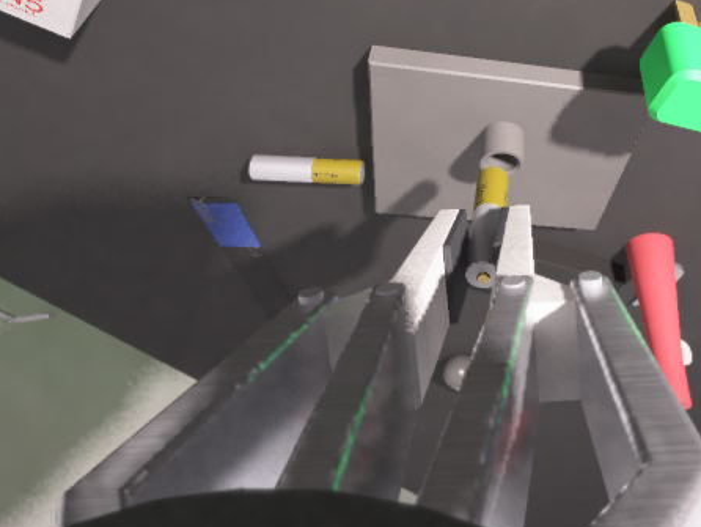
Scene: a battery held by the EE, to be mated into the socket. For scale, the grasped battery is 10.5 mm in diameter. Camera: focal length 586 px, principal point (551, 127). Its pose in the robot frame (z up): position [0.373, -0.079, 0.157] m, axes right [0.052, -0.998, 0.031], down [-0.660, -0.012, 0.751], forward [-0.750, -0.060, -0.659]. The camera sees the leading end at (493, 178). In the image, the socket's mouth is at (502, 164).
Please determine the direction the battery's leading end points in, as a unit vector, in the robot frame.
[-0.28, -0.02, -0.96]
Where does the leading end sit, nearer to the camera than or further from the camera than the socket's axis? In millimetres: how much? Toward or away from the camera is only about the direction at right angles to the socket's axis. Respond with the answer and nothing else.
Nearer, 11.8 mm
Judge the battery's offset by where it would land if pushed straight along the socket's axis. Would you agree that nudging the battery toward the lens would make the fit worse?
Yes
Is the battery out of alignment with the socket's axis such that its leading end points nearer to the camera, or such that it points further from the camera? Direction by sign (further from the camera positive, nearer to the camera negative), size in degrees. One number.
17
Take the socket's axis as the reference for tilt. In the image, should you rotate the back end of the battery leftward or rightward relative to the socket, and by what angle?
Rightward, 2°
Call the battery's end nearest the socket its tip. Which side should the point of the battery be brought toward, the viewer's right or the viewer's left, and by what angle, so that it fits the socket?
The viewer's left, 2°
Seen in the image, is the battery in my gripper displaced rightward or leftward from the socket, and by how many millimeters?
Leftward, 3.0 mm
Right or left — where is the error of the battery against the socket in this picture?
Left
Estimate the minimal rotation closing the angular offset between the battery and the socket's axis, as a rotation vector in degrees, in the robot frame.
[1, -17, 0]
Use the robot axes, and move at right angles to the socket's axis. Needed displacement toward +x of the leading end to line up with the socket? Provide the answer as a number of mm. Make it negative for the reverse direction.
-11.9
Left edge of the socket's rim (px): (486, 164)
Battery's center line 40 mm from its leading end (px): (484, 265)
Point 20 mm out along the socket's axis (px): (500, 210)
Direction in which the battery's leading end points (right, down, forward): [-0.03, -0.53, 0.85]
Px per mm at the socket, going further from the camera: 1.7
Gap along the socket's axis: 15.0 mm
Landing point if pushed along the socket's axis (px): (494, 144)
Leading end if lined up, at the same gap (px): (501, 198)
